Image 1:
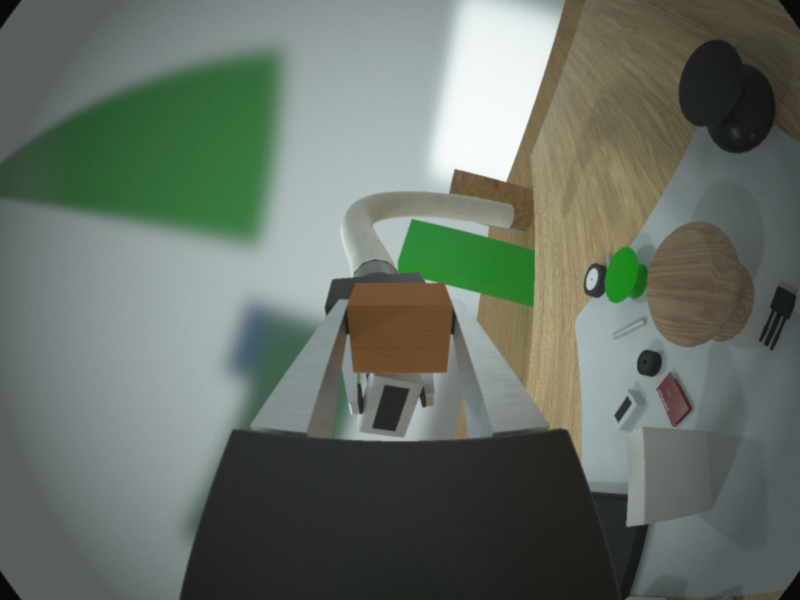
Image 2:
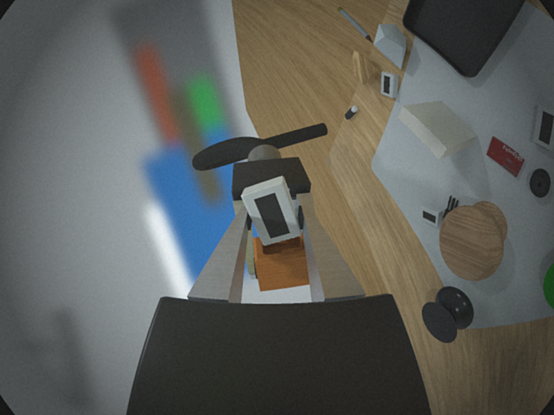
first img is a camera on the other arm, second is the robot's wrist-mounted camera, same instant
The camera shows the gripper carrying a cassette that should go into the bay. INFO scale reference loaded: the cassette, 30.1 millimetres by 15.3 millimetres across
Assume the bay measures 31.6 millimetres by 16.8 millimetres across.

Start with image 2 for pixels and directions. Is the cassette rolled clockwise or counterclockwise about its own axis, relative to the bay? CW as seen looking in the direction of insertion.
clockwise

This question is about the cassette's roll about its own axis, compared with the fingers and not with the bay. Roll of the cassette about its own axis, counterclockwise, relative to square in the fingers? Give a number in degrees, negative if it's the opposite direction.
-2

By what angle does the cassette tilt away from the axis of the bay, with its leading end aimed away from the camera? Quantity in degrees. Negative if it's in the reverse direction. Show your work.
Leading end at (282, 235)
30 mm back along its center line: (268, 201)
If it were straight, that would be at (280, 201)
The difference has a component of 3.3 px farther from the camera
At about 0.77 px/mm, that's 3.3 / 0.77 = 4.3 mm
Its rear end leans asin(4.3 / 30) = 8° that way, so its leading end points closer to the camera
Final answer: -8

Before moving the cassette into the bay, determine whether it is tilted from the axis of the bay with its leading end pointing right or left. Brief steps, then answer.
Leading end at (282, 235)
30 mm back along its center line: (268, 201)
If it were straight, that would be at (280, 201)
The difference has a component of 12.5 px left
At about 1.47 px/mm, that's 12.5 / 1.47 = 8.5 mm
Its rear end leans asin(8.5 / 30) = 16° that way, so its leading end points right
Final answer: right

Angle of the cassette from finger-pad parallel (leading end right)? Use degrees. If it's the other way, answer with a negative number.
19
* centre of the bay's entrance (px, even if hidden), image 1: (398, 359)
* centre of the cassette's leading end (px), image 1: (398, 372)
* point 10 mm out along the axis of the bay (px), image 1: (398, 373)
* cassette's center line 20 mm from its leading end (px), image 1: (389, 400)
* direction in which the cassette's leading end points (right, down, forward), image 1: [0.26, -0.94, -0.22]
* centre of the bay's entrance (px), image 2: (282, 244)
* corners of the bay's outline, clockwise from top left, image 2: (261, 239), (300, 235), (305, 249), (263, 254)
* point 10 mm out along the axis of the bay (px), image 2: (282, 234)
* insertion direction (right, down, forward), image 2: [0.05, 0.83, 0.55]
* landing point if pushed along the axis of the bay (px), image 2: (282, 244)
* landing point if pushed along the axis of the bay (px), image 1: (397, 359)

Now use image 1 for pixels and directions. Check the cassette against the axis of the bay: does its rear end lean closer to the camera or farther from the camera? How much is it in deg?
10° closer

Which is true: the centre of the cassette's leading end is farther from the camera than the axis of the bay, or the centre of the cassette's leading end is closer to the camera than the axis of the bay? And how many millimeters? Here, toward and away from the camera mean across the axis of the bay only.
0.0 mm
